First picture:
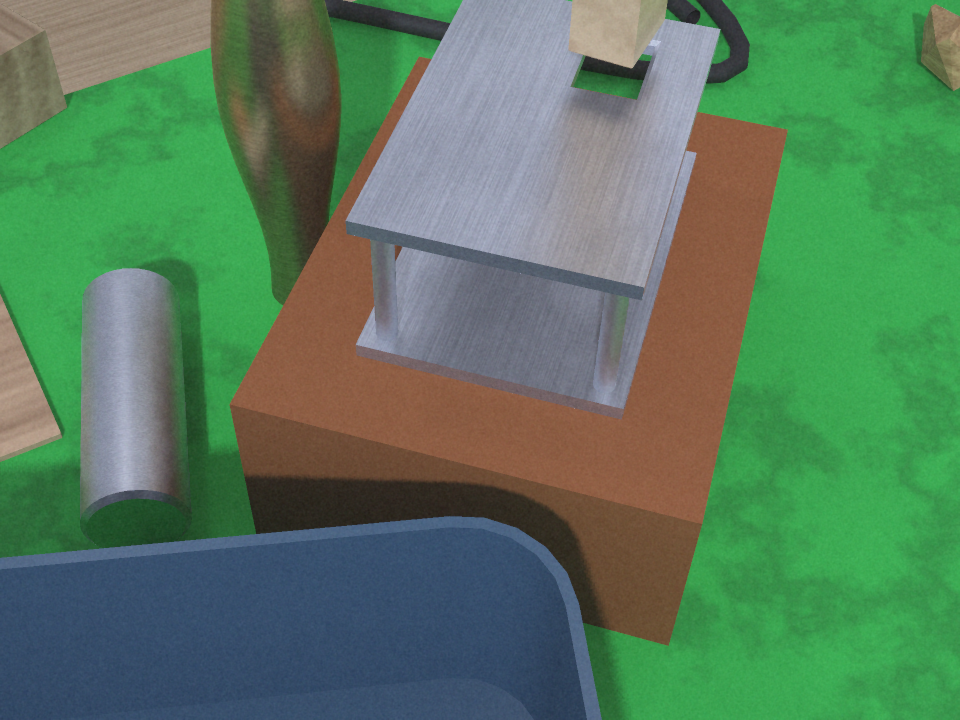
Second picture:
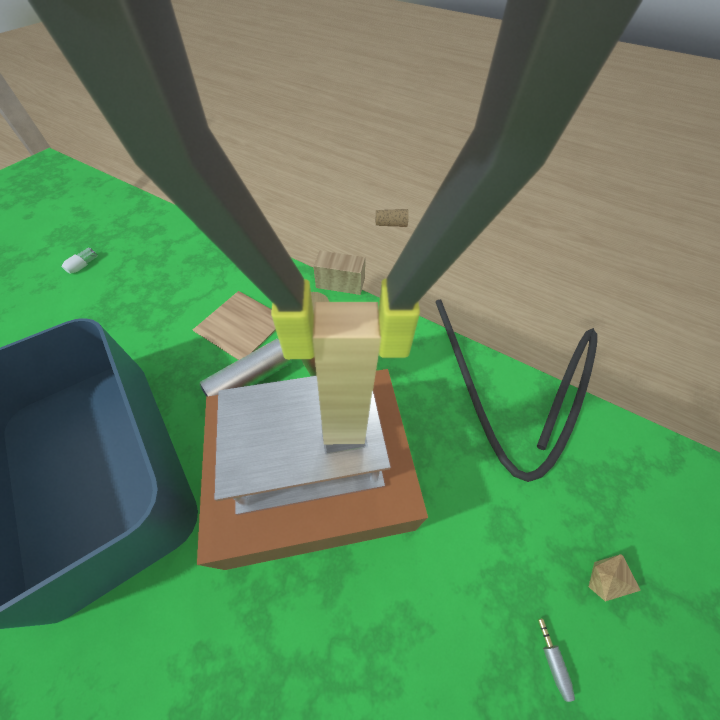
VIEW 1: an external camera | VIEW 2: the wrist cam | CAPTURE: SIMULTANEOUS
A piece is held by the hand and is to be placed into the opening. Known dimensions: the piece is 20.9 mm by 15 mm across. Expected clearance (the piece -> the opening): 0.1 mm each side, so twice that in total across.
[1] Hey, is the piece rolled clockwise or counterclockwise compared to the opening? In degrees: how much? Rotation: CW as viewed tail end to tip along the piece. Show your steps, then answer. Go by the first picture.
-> Across its tip, its midline runs from [588, 29] to [646, 45]
Matched to the opening, that would run from [586, 31] to [647, 42]
So it's rolled about 9° clockwise
So: Clockwise, 9 degrees

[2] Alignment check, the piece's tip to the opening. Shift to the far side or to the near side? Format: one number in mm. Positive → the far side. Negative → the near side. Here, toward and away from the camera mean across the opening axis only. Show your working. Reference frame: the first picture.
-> The first picture: tip at [617, 37], opening at [613, 63]
The second picture: tip at [344, 430], opening at [344, 435]
Let g be the gap along the axis, d the offset away from the first picture's camera, and s the offset to the right in the first picture
s ≈ 0.0 mm
In the first picture it looks 5.7 mm out along the axis: 0.81 g + 0.59 d = 5.7
In the second picture it looks 0.1 mm across the axis (right is positive): 0.97 d + 0.26 s = 0.1
Solving: g = 7.0 mm, d = 0.1 mm
So: -0.1

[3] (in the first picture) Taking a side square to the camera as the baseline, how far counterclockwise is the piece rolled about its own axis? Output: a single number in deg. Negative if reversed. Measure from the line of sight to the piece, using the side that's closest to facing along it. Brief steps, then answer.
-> Across its tip, its midline runs from [588, 29] to [646, 45]
Square to the camera, that would run from [586, 34] to [647, 40]
So it's rolled about 17° clockwise
So: -17

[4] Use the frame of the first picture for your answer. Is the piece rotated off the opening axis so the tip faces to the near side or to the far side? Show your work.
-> If it were straight, the piece would be seen about 55° from end-on
It's seen about 57° from end-on
Its tail end leans 57 - 55 = 2° to the far side, so its tip points to the near side
So: Near side
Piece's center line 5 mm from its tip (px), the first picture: [619, 17]
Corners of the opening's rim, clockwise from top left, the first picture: [591, 30], [655, 42], [637, 97], [570, 84]
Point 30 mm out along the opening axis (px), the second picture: [343, 412]
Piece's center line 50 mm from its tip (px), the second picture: [345, 382]
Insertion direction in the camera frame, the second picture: [-0.02, 0.56, 0.83]
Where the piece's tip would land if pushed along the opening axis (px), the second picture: [344, 435]
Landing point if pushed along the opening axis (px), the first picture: [613, 62]

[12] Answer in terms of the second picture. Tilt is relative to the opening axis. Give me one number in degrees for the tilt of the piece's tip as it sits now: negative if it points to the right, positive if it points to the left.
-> +2°

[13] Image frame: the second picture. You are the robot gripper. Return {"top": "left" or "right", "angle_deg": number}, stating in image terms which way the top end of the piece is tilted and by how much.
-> {"top": "right", "angle_deg": 2}
